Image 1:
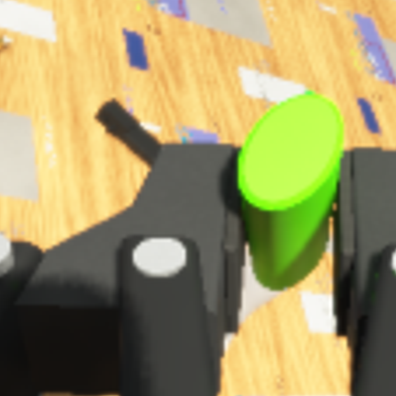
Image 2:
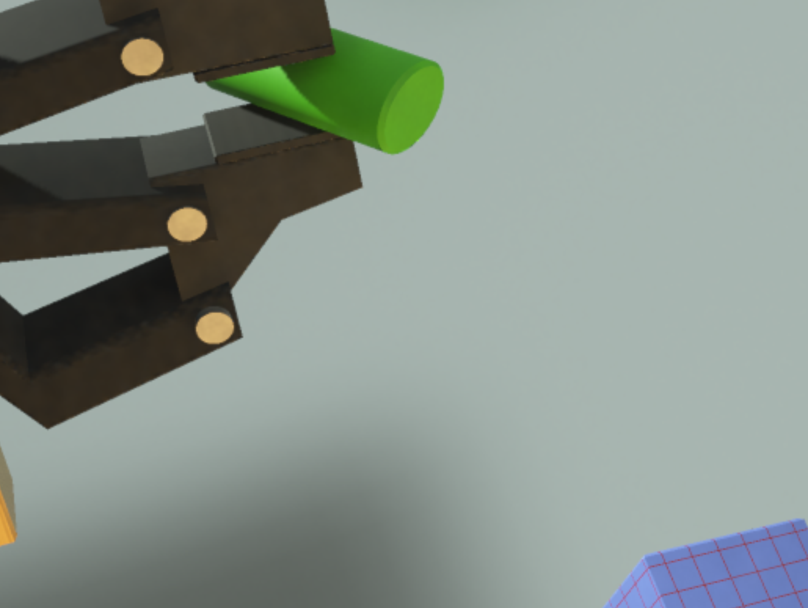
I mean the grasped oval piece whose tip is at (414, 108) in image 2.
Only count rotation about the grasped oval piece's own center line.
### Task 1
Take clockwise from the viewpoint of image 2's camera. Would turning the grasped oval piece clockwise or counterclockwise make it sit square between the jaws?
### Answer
Clockwise

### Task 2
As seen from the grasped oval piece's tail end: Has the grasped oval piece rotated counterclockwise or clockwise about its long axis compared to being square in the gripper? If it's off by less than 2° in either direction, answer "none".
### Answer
Clockwise

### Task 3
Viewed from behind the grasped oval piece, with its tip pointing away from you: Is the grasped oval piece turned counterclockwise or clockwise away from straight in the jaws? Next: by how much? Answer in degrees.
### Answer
Clockwise, 31.2°

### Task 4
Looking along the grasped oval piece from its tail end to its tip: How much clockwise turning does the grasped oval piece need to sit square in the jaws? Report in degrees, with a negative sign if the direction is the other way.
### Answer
-31.2

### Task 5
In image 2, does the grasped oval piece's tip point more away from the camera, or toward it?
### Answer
Toward
